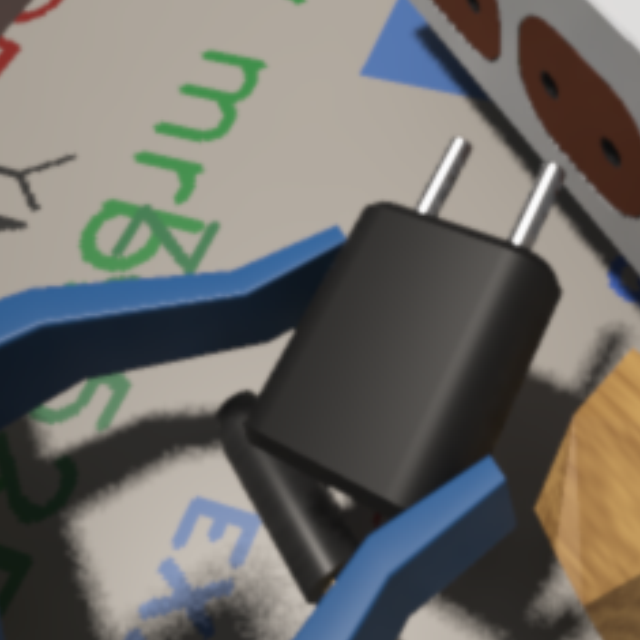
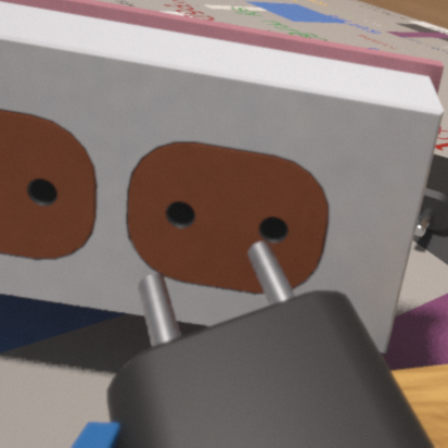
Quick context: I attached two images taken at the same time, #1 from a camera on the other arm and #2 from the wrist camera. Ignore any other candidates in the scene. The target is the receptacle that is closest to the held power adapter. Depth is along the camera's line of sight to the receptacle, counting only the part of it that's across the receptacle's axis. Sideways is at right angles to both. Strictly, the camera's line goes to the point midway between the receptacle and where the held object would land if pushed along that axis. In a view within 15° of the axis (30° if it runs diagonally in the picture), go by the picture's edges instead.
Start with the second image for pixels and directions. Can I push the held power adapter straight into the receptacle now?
No. Tilt the held power adapter's rear end 33° to the left and 3° nearer to the camera, pivoting on its leading end. Twist it 9° clockwise, as seen from its rear end. Then push it straight in.
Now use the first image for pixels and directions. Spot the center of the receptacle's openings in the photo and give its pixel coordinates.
x=579, y=117
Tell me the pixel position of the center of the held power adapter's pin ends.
x=508, y=154
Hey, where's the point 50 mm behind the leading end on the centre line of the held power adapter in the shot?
x=371, y=425
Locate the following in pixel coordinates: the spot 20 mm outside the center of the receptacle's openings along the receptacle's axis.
x=485, y=167
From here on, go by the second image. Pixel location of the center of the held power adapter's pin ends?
x=206, y=264
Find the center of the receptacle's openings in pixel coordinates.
x=227, y=222
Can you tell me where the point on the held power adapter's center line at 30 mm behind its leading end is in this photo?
x=264, y=421
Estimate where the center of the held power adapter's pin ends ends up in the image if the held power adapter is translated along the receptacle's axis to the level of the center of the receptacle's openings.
x=226, y=221
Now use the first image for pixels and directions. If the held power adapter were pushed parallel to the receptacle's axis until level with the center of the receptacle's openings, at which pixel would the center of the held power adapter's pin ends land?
x=578, y=116
